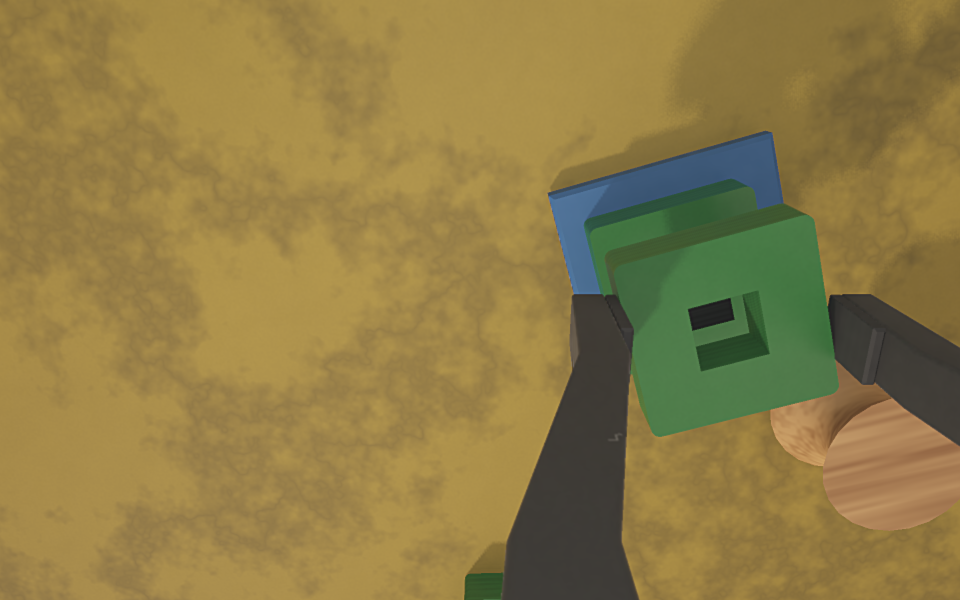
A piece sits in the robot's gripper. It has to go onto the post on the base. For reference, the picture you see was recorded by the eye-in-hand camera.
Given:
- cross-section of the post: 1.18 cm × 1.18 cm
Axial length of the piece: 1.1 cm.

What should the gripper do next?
It's lined up and straight, so guide it straight on.
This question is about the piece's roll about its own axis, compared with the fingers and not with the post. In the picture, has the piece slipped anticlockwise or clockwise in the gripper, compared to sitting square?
anticlockwise
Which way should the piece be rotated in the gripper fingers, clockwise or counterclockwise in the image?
Clockwise
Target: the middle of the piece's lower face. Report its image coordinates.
(711, 311)
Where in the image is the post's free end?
(700, 301)
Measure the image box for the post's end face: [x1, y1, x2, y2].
[665, 266, 734, 334]
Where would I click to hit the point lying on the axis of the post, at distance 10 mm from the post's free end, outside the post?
(715, 318)
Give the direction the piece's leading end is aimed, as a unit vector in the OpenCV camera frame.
[0.01, -0.32, 0.95]
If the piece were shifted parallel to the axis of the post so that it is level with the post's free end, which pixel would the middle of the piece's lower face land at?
(701, 300)
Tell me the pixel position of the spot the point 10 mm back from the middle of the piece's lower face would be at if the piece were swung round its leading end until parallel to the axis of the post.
(727, 330)
